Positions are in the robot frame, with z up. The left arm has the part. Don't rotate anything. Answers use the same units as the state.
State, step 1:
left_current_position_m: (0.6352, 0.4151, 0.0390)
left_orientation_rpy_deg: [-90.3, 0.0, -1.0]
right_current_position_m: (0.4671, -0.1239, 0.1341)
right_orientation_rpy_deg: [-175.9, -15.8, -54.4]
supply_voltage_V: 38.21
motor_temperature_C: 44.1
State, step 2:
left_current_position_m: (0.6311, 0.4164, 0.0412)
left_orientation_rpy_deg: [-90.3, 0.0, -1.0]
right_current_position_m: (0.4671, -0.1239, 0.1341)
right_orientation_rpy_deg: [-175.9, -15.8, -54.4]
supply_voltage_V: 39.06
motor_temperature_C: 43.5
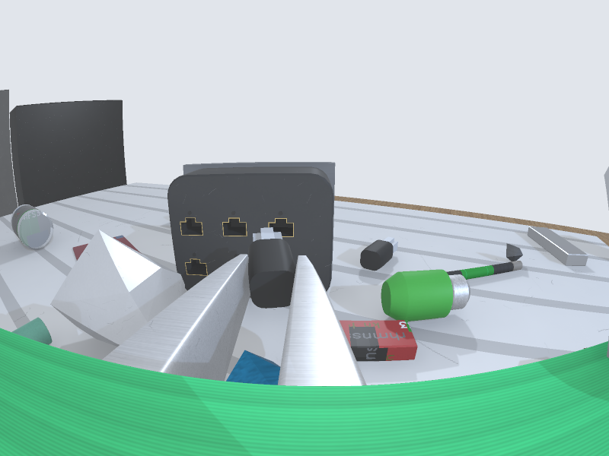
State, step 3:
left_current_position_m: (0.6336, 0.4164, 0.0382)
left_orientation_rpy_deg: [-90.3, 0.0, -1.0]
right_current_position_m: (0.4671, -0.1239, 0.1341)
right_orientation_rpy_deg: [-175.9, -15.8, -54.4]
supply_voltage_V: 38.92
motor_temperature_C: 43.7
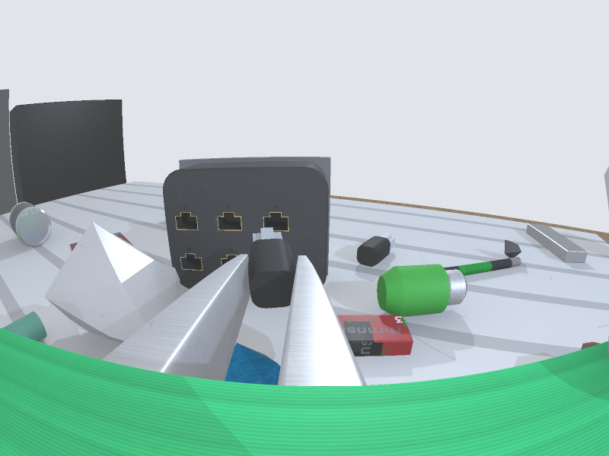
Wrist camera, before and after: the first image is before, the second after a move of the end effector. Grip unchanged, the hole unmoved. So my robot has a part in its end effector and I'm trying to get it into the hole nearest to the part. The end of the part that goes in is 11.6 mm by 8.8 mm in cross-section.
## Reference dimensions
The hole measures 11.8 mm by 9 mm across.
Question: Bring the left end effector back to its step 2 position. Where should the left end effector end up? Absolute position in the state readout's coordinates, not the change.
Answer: (0.6311, 0.4164, 0.0412)
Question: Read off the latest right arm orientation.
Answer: [-175.9, -15.8, -54.4]
